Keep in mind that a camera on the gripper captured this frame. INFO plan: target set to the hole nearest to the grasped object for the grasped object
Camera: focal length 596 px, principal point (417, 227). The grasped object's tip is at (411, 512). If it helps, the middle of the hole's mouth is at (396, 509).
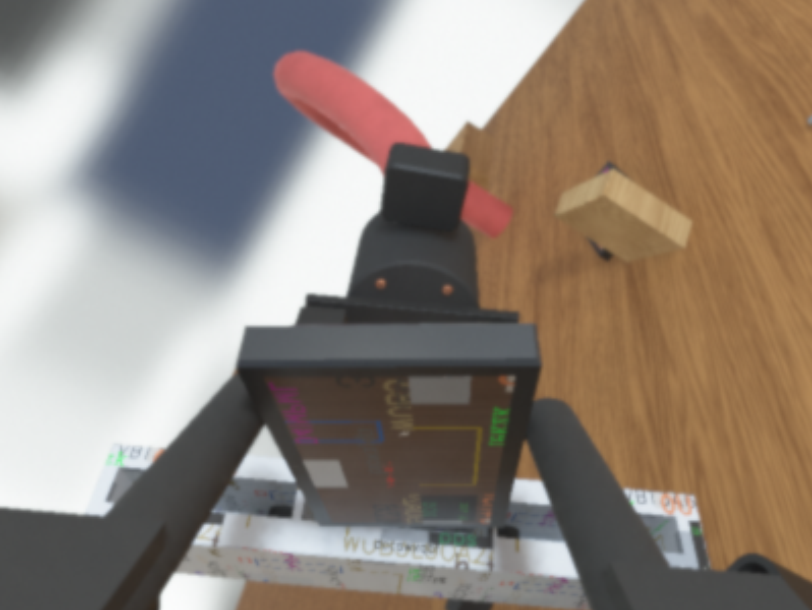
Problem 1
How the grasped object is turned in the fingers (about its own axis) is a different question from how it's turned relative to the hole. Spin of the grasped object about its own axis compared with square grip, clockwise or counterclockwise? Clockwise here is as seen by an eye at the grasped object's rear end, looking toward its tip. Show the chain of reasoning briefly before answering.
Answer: Across its tip, its midline runs from (324, 511) to (499, 512)
Square in the fingers, that would run from (325, 507) to (499, 517)
So it's rolled about 3° counterclockwise
Final answer: counterclockwise
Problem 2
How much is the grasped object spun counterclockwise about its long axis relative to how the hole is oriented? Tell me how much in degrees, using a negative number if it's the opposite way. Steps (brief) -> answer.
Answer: Across its tip, its midline runs from (324, 511) to (499, 512)
Matched to the hole, that would run from (325, 507) to (499, 517)
So it's rolled about 3° counterclockwise
Final answer: 3
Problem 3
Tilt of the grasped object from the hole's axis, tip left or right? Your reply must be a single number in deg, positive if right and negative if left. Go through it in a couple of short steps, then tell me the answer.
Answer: Tip at (411, 512)
50 mm back along its center line: (402, 450)
If it were straight, that would be at (422, 450)
The difference has a component of 19.2 px left
At about 3.91 px/mm, that's 19.2 / 3.91 = 4.9 mm
Its rear end leans asin(4.9 / 50) = 6° that way, so its tip points right
Final answer: 6
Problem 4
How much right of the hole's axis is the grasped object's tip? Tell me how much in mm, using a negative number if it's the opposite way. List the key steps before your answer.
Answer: Tip at (411, 512), hole at (396, 509)
Gap along the axis ≈ 2.9 mm
Pushed straight in, it lands at (411, 514)
Its miss has a component of 15.6 px right
Scale that way ≈ 3.1 px/mm
Offset = 15.6 / 3.1 = 5.0 mm
Final answer: 5.0
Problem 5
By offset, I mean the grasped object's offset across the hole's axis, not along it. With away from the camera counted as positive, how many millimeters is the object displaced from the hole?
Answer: -0.9 mm
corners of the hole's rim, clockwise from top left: (307, 483), (487, 499), (488, 536), (300, 519)
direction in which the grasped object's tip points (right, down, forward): [0.04, 0.67, 0.74]
